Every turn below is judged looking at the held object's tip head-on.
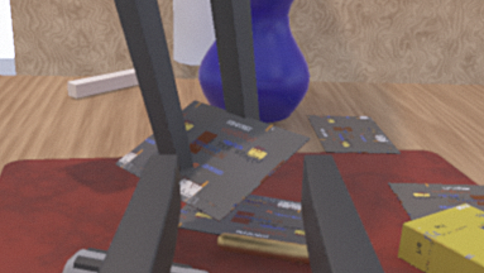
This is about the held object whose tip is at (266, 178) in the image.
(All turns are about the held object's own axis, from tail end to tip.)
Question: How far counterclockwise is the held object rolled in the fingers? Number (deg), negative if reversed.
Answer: 28.0

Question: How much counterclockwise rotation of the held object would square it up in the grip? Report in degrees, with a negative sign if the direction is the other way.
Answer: -28.0
